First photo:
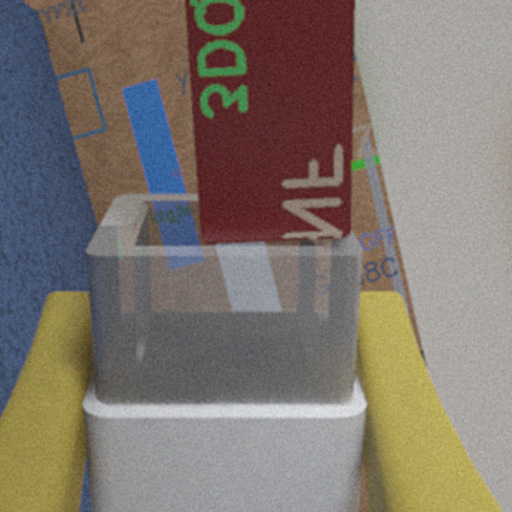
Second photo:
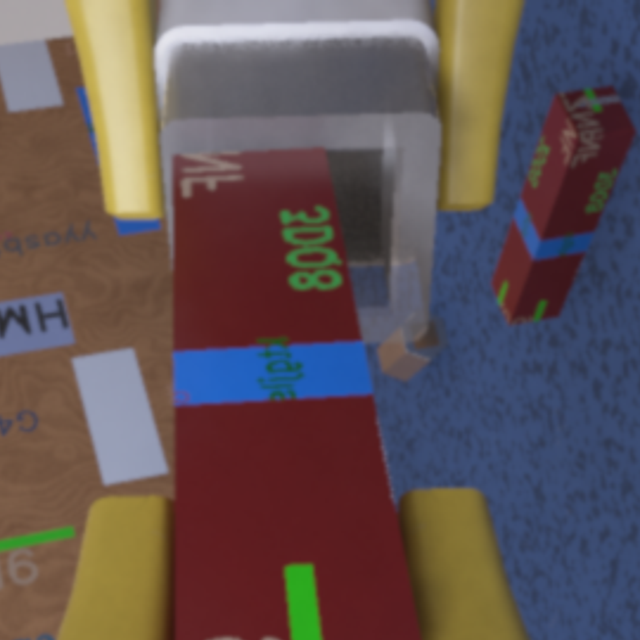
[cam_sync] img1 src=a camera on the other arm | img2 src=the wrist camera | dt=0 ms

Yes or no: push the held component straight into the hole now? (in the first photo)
No. Swing the held component's tail end 2.8° right and 4.4° to the far side, pivoting on its tip. Shift the held component 5.7 mm left and 3.4 mm to the far side. Then push it straight in.
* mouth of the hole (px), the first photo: (224, 220)
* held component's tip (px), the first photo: (271, 219)
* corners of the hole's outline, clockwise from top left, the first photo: (147, 201), (301, 201), (317, 244), (131, 244)
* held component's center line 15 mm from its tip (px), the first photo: (268, 89)
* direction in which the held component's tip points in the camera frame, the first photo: [0.05, 0.89, 0.45]
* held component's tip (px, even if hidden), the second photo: (251, 218)
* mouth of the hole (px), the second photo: (301, 238)
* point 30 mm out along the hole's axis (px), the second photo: (309, 408)
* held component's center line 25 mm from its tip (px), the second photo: (263, 340)
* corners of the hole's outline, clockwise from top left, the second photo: (205, 158), (396, 153), (389, 310), (216, 315)
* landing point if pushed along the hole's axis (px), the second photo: (251, 212)
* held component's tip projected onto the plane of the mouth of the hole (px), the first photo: (271, 228)
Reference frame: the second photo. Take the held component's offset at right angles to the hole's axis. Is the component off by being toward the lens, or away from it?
Toward the lens, 3.5 mm.
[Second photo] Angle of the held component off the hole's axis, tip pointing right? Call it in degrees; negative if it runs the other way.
-2.9
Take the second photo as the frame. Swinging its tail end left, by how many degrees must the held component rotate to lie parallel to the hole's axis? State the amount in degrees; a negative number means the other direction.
2.9
